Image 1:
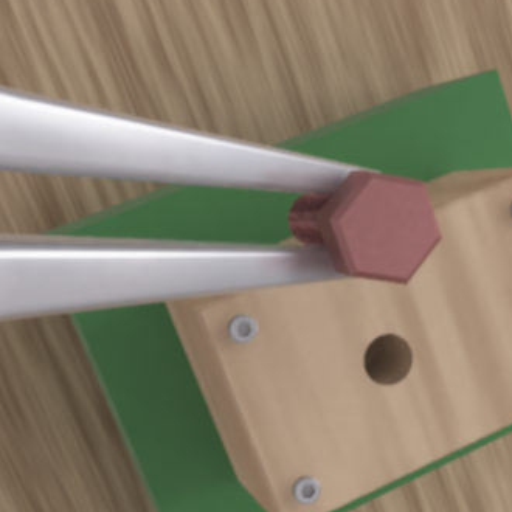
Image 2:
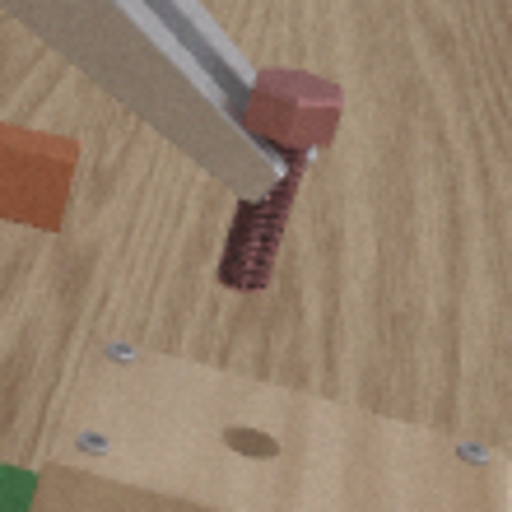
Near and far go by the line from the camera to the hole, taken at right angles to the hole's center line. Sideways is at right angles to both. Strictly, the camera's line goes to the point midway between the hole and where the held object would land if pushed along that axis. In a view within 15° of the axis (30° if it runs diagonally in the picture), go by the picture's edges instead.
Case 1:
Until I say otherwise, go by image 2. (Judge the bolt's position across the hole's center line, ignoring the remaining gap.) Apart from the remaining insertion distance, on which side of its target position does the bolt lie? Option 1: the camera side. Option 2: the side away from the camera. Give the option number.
2
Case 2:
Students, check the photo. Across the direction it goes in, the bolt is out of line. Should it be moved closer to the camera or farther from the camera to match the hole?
Closer
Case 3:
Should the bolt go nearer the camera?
Yes
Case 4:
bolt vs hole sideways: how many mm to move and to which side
8.1 mm, right
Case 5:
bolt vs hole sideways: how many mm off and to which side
8.1 mm, left
